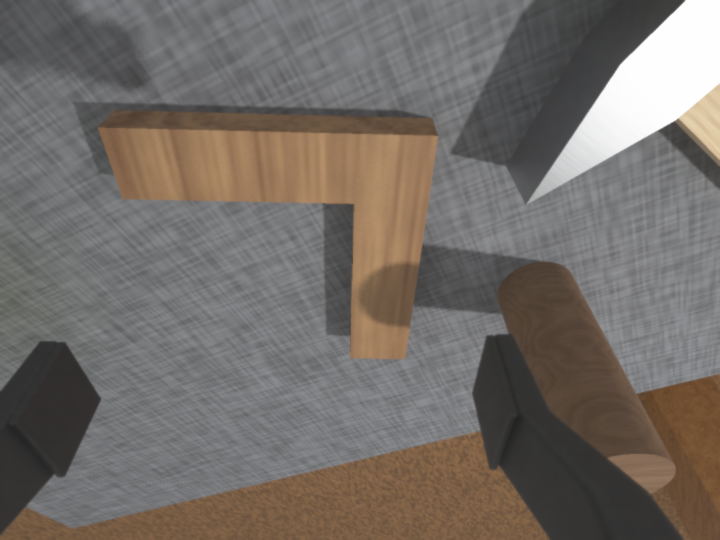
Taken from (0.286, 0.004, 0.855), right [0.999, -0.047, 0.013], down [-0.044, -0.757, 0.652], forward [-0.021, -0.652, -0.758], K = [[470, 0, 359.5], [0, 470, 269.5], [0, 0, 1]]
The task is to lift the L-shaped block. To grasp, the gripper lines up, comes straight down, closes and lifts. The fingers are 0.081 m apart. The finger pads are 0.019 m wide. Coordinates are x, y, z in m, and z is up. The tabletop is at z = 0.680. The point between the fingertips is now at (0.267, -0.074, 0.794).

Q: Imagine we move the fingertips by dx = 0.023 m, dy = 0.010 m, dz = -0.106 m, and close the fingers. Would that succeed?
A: No

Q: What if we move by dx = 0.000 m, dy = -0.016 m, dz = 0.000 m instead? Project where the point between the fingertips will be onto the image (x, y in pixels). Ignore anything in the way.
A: (292, 411)

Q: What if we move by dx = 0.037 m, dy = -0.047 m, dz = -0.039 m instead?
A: (427, 355)

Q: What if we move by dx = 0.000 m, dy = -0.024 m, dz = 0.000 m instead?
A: (297, 430)

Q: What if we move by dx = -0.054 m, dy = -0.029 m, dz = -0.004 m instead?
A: (90, 434)

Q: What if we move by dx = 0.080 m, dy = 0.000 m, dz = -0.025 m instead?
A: (619, 270)

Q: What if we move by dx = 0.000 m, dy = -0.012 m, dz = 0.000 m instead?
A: (290, 399)

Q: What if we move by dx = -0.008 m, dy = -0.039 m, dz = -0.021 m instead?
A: (283, 395)
